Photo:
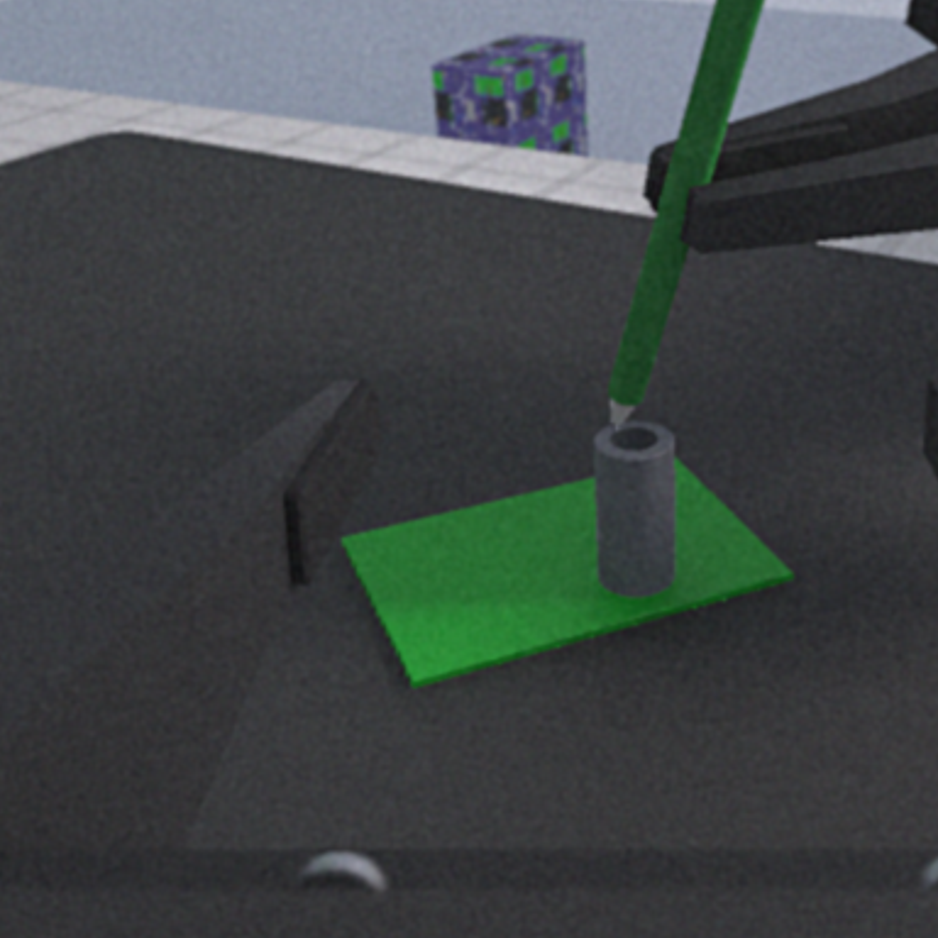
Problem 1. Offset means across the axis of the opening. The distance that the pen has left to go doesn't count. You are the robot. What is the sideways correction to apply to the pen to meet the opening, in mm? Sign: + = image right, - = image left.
+3.8 mm

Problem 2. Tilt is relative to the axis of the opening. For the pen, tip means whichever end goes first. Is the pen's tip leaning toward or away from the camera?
It's leaning away from the camera.

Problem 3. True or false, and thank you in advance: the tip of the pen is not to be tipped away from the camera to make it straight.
True

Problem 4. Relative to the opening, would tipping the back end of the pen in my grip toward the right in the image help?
No

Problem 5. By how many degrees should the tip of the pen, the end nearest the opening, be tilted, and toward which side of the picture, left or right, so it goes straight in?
12.2° to the right
